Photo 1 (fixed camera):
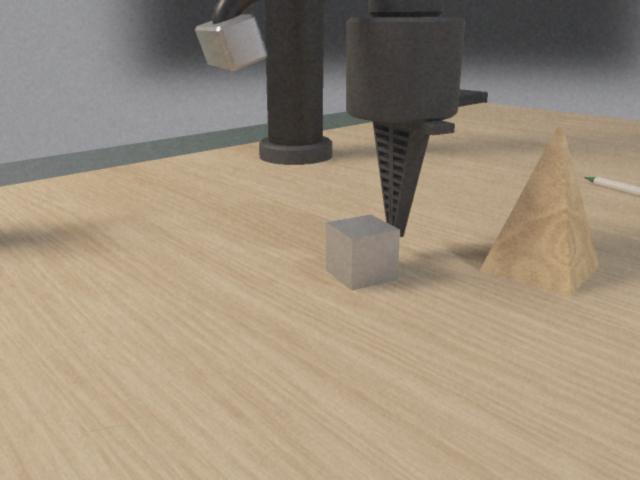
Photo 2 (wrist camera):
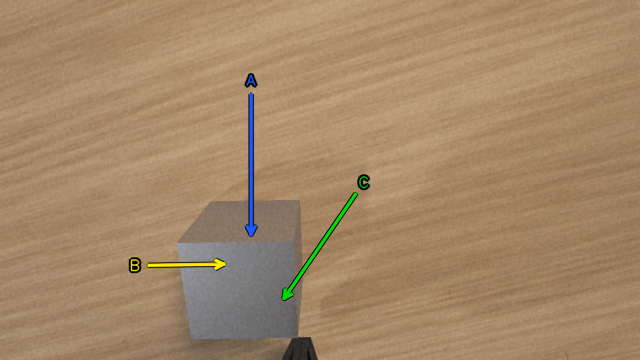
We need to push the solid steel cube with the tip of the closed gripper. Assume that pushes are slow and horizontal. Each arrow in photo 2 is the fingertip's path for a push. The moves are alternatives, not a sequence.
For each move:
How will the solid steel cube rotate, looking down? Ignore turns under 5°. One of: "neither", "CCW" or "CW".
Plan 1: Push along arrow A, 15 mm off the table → neither
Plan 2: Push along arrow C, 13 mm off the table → CW
